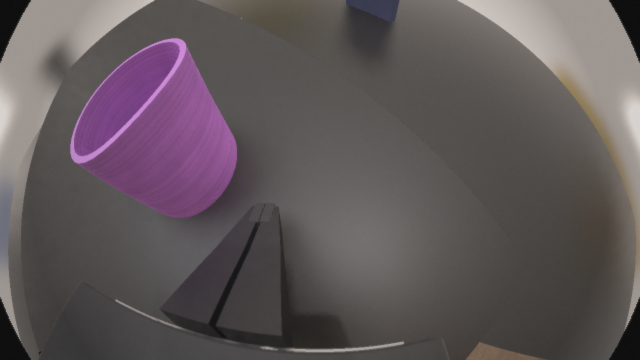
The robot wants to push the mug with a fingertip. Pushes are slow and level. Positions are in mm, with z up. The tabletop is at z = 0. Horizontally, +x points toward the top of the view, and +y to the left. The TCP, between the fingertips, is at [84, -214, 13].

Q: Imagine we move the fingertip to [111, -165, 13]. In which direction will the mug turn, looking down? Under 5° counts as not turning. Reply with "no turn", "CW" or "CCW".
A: no turn

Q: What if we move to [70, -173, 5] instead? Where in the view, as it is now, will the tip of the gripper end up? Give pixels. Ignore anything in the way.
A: [208, 240]

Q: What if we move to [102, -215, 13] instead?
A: [271, 186]

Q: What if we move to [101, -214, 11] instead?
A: [271, 189]
